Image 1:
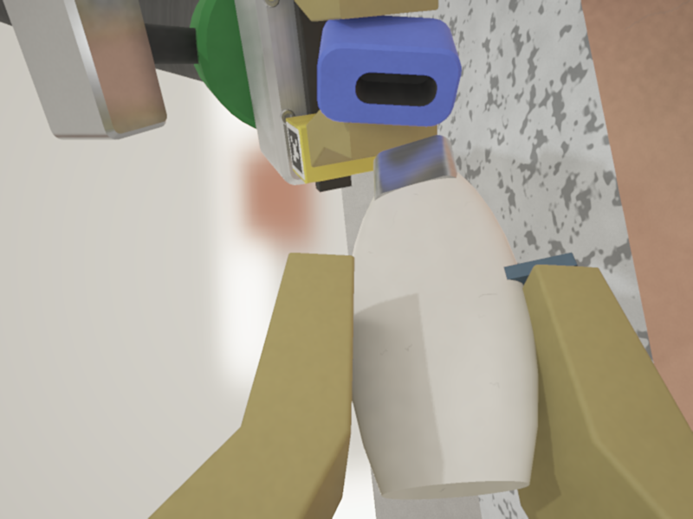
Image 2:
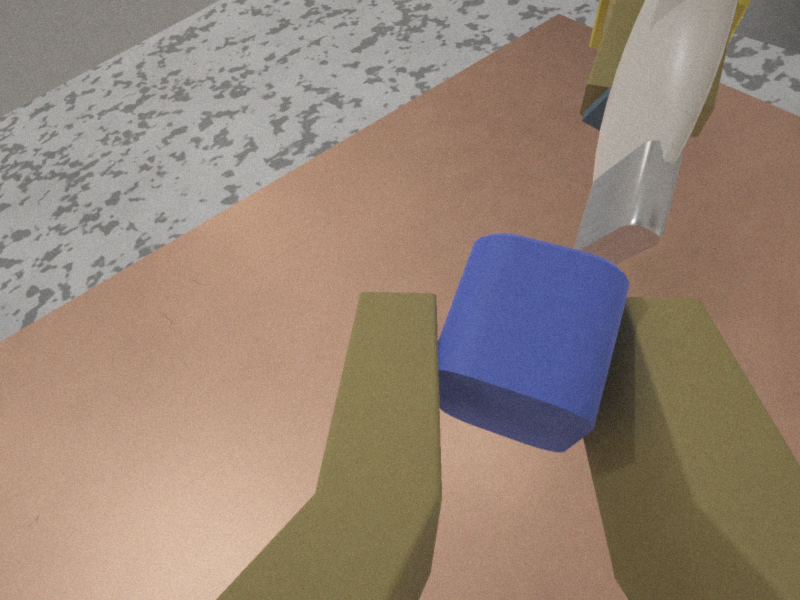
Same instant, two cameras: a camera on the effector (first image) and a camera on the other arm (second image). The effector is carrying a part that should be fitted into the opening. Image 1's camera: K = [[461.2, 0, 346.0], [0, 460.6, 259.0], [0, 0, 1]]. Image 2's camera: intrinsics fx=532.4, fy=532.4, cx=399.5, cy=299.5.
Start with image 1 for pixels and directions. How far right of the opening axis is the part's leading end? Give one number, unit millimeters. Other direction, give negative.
1.7

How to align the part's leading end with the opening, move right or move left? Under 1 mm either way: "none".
Left

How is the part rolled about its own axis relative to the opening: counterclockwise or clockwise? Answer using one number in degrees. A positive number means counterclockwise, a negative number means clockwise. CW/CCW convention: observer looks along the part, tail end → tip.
24

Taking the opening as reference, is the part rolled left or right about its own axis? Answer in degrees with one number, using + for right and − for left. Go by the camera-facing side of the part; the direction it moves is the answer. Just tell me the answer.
-24

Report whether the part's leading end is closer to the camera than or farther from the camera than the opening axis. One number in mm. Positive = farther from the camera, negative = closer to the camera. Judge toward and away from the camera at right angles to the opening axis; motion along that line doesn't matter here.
7.9

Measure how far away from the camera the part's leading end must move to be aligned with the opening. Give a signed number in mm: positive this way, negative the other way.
-7.9

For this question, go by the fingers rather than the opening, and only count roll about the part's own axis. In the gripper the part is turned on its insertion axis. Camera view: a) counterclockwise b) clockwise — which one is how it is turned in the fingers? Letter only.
a
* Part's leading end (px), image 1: (411, 154)
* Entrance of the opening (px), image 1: (396, 89)
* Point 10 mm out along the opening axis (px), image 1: (398, 115)
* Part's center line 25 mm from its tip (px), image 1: (422, 243)
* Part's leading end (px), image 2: (612, 249)
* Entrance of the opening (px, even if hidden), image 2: (539, 300)
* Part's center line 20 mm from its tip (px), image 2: (643, 134)
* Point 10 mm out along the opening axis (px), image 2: (559, 234)
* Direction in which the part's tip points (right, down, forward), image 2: [-0.35, 0.88, -0.31]
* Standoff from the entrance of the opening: 11.8 mm
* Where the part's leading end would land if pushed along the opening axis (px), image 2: (592, 326)
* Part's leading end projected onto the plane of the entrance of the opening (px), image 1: (408, 122)
